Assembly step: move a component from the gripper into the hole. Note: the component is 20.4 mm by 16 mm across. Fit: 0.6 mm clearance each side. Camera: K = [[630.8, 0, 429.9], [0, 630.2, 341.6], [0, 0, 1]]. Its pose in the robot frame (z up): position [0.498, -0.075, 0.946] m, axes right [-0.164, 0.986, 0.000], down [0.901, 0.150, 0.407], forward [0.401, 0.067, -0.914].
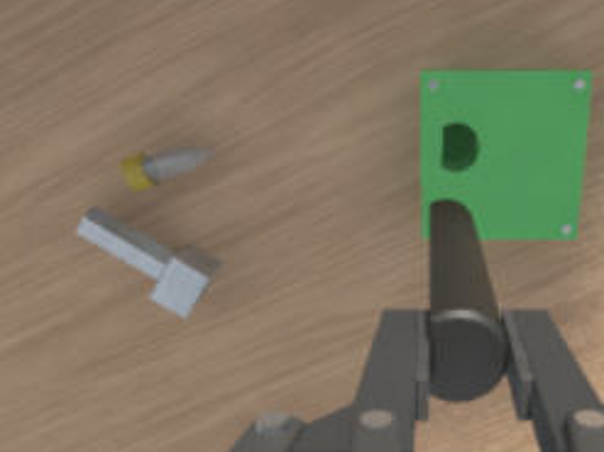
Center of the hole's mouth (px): (456, 147)
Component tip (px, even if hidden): (445, 226)
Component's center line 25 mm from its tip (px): (447, 245)
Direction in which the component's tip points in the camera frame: [0.00, -0.41, 0.91]
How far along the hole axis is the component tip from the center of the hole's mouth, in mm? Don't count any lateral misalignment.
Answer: Can't tell exactly when looking along the axis: about 67 to 97 mm. A look from the side would settle it.
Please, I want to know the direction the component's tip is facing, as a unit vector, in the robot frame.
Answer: [0.00, 0.00, -1.00]
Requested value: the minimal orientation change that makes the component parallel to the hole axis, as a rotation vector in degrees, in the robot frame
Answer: [0, 0, 0]
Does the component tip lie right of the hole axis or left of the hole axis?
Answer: Left
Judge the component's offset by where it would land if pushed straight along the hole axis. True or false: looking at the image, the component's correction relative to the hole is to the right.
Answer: True
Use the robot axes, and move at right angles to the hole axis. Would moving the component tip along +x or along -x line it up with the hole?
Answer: -x
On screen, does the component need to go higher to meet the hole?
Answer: Yes
